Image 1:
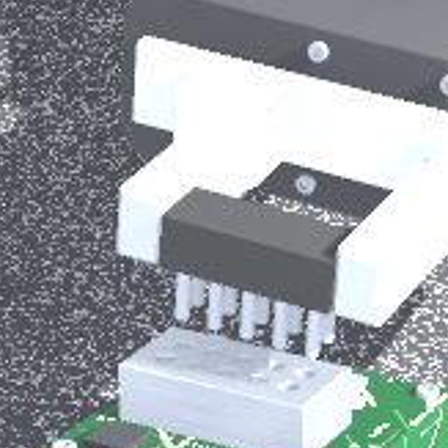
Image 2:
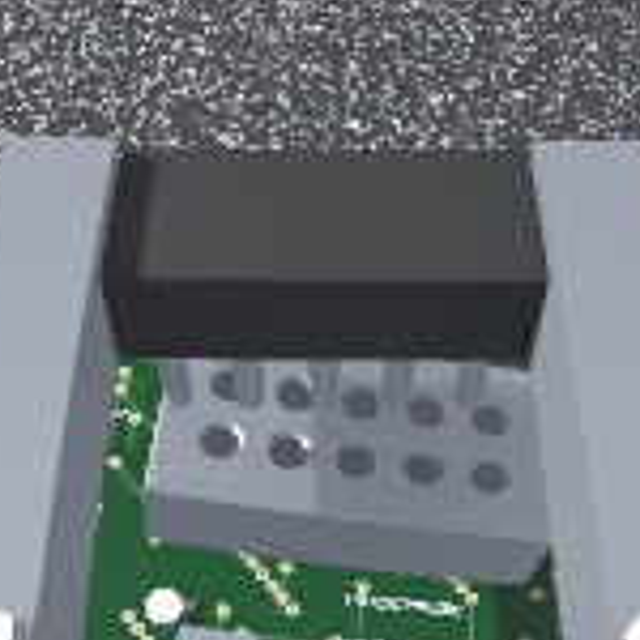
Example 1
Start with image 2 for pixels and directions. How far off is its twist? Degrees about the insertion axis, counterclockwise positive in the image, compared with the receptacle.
+5

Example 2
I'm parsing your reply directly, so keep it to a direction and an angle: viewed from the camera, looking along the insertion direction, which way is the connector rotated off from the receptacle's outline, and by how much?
counterclockwise 5°

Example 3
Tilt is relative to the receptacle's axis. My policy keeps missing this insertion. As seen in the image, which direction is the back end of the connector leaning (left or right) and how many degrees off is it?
Left, 7 degrees

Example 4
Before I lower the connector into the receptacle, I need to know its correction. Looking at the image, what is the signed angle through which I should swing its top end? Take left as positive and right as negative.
-7°

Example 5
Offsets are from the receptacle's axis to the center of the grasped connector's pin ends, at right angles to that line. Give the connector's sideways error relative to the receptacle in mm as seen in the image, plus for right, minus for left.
-5.7 mm

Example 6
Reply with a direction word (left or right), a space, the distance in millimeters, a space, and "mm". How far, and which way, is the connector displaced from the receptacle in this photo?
left 5.7 mm
